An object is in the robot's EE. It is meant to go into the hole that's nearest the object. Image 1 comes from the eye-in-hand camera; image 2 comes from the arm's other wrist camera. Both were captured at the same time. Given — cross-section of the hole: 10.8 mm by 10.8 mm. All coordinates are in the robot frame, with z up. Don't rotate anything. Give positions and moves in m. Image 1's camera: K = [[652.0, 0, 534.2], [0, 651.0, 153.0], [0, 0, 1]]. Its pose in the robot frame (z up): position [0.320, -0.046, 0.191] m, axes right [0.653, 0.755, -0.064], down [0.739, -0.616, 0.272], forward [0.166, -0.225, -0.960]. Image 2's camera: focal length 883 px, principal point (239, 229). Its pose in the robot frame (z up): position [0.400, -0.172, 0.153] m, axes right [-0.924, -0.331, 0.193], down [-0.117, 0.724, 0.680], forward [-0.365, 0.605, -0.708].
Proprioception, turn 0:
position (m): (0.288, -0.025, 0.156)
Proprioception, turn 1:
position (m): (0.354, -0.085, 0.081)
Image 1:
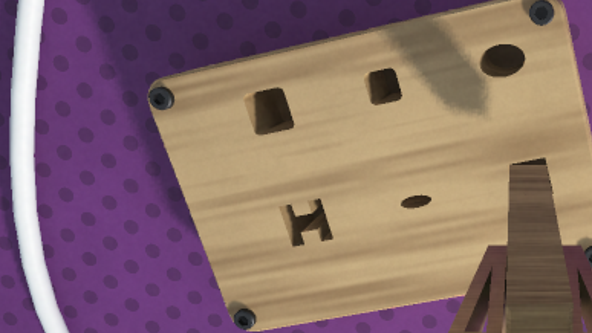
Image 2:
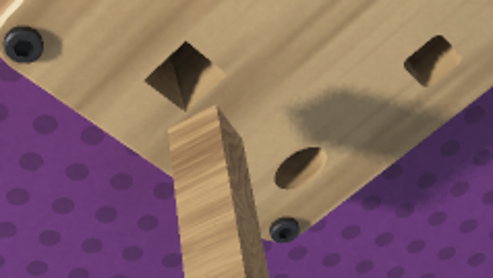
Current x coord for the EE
0.354 m
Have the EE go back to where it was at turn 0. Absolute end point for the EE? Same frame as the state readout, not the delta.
(0.288, -0.025, 0.156)
